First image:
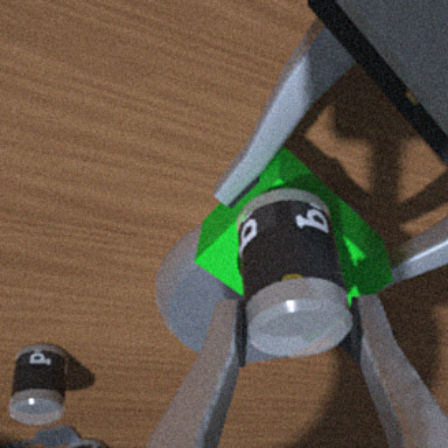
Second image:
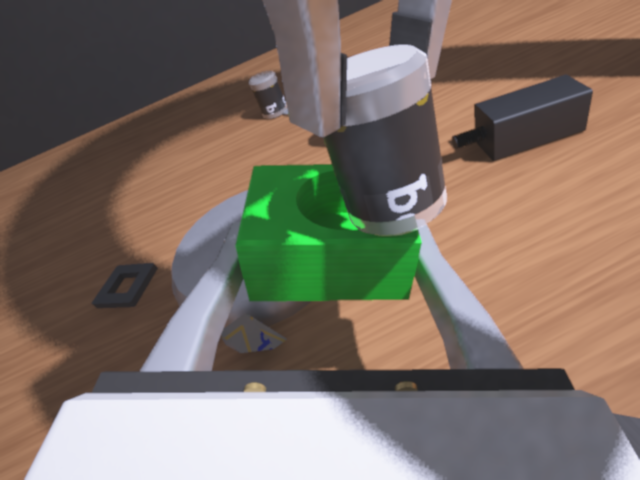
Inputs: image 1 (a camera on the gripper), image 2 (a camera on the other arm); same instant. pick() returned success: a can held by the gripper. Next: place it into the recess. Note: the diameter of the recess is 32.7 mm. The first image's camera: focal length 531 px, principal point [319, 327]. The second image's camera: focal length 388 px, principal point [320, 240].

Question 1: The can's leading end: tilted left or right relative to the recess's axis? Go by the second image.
right

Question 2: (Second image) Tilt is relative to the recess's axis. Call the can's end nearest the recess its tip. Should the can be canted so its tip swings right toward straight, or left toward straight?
Left

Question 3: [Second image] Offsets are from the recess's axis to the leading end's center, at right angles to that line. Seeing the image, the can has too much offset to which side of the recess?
The right

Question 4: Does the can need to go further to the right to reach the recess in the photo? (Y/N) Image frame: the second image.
N

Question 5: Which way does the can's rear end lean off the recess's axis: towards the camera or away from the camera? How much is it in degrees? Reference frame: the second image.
5 degrees away

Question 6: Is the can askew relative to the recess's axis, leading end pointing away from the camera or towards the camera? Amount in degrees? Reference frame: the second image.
5 degrees towards

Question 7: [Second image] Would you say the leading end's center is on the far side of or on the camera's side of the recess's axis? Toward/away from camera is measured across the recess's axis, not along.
camera's side

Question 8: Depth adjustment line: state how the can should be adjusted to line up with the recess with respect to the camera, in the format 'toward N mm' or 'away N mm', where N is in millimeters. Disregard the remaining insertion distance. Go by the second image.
away 12.9 mm

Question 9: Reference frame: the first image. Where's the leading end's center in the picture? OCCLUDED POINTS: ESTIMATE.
[283, 219]

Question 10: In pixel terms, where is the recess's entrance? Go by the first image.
[284, 263]

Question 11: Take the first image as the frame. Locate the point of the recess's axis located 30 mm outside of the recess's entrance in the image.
[285, 320]

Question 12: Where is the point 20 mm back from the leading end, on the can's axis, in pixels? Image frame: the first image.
[291, 270]

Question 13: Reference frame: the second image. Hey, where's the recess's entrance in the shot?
[344, 197]

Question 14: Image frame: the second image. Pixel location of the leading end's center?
[397, 209]

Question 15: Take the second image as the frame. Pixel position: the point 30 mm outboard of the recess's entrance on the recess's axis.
[346, 113]

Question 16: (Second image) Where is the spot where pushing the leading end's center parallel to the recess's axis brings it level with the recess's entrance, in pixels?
[394, 226]

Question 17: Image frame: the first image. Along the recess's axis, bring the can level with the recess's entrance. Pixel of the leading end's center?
[283, 208]
